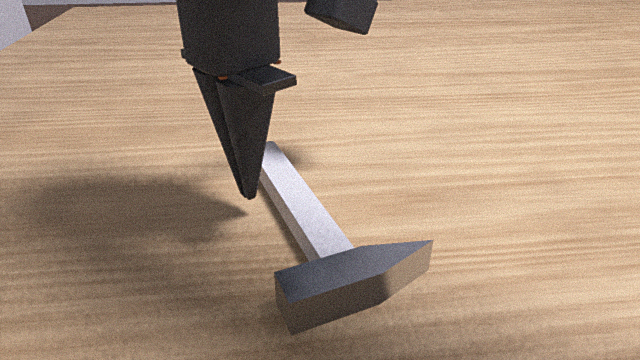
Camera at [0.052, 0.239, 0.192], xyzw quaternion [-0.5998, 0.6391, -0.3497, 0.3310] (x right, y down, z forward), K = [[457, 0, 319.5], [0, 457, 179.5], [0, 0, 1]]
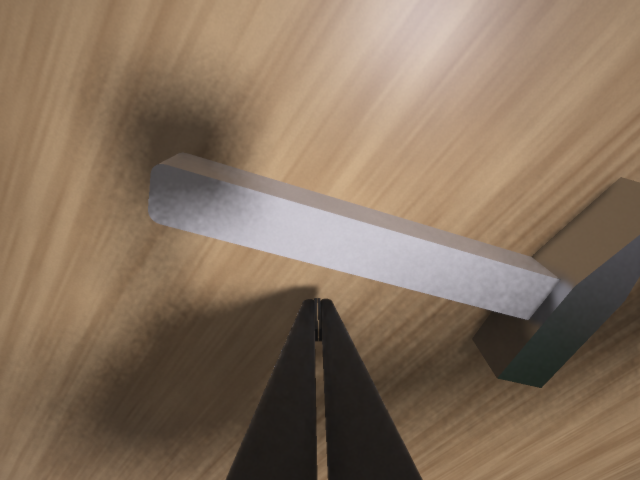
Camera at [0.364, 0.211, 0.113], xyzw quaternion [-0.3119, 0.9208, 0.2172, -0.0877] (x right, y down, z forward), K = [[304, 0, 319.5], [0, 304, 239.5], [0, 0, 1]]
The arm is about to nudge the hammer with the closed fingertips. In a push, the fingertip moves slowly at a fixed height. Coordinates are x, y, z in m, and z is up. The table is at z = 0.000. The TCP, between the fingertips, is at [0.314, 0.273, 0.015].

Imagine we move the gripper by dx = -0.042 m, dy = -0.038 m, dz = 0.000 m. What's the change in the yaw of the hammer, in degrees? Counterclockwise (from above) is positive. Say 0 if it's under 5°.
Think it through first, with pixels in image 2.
The push goes from [317, 304] to [455, 293].
In image 2, it goes mostly right.
The center of mass is at [535, 298]. Projected to the push's height, it's at [541, 303].
The push's line passes above the center of mass.
Pushing right, above the center of mass, turns it clockwise.
Answer: -8

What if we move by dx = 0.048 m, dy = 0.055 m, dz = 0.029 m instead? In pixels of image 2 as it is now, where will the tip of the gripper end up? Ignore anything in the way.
[107, 394]

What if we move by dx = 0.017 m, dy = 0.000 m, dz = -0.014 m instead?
[285, 264]
